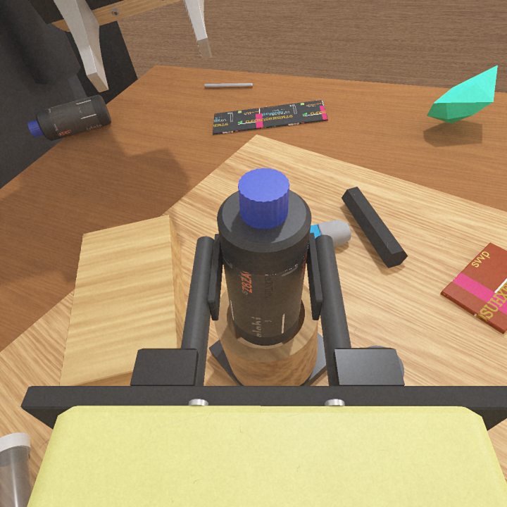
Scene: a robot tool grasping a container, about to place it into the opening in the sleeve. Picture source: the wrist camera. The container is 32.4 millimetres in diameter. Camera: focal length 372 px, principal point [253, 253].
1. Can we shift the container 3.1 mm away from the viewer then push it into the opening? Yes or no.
No. Tilt the container's rear end 5.1° to the left and 2.1° away from the viewer, pivoting on its bottom. Then make that move, and slide it straight in.
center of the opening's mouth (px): [265, 312]
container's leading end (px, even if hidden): [265, 316]
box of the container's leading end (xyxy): [236, 292, 294, 343]
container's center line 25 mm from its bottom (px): [264, 287]
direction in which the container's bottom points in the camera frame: [0.03, 0.63, 0.77]
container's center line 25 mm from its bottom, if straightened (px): [259, 286]
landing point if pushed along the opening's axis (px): [265, 318]
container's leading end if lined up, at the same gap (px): [265, 311]
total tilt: 5.5°
